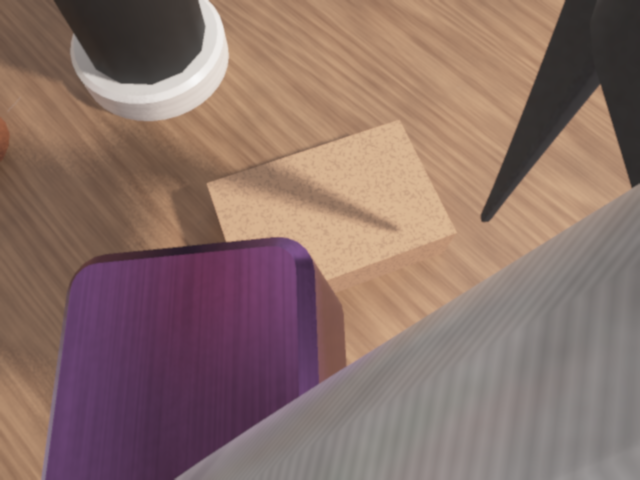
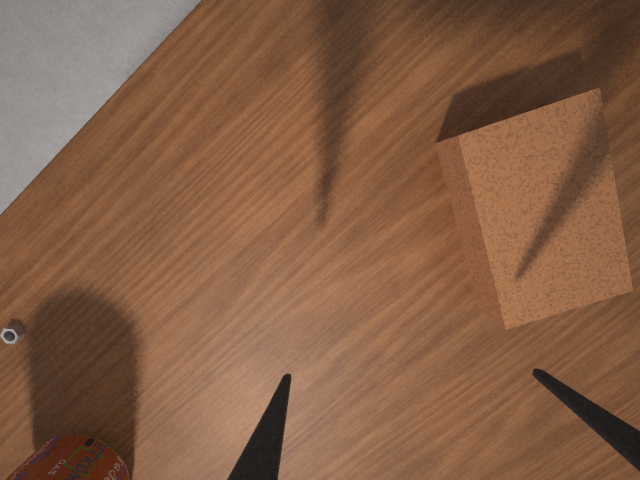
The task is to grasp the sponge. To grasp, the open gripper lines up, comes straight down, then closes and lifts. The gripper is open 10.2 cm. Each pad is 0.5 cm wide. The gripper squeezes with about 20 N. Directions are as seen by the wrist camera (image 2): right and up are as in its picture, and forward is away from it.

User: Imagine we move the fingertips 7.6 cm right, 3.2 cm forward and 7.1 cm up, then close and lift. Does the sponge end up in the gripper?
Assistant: Yes

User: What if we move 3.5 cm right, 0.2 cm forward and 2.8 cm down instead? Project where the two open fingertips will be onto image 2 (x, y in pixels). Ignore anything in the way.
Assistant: (373, 441) and (610, 436)

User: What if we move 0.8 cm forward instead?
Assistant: (292, 369) and (520, 364)

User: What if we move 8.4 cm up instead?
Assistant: (291, 178) and (532, 173)

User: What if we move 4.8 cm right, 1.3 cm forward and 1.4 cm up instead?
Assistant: (398, 334) and (617, 329)
